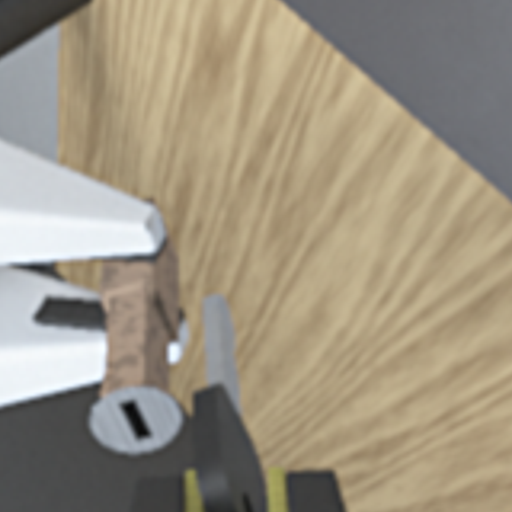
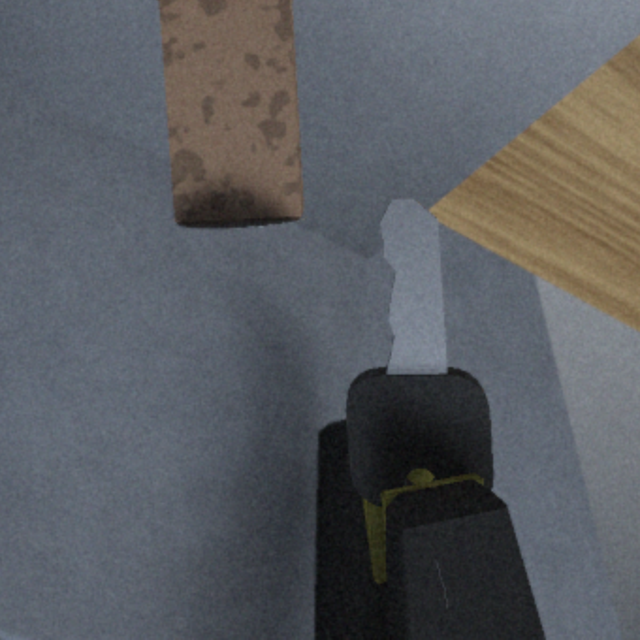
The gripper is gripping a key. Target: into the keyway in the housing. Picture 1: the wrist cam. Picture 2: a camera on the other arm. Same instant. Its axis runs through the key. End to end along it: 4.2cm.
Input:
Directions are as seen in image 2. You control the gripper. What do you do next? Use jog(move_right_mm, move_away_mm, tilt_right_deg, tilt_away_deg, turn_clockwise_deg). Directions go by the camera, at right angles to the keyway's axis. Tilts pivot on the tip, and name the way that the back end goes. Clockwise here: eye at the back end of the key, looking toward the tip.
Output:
jog(-18.8, -19.8, -1, -1, 3)
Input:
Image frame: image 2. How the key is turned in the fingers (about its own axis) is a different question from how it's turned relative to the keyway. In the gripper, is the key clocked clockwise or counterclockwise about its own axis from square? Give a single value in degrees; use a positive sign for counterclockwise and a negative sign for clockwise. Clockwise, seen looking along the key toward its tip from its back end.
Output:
20
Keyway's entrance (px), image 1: [136, 419]
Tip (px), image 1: [219, 304]
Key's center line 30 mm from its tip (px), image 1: [231, 459]
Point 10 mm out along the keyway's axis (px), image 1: [134, 470]
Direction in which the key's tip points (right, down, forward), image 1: [-0.12, -0.42, 0.90]
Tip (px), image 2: [402, 197]
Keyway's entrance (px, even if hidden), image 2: [241, 218]
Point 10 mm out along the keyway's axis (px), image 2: [247, 309]
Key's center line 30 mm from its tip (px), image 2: [416, 419]
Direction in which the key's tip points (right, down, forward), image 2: [-0.09, -0.99, -0.09]
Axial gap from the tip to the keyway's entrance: 0.001 m
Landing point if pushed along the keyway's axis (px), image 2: [401, 191]
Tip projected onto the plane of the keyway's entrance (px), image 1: [218, 300]
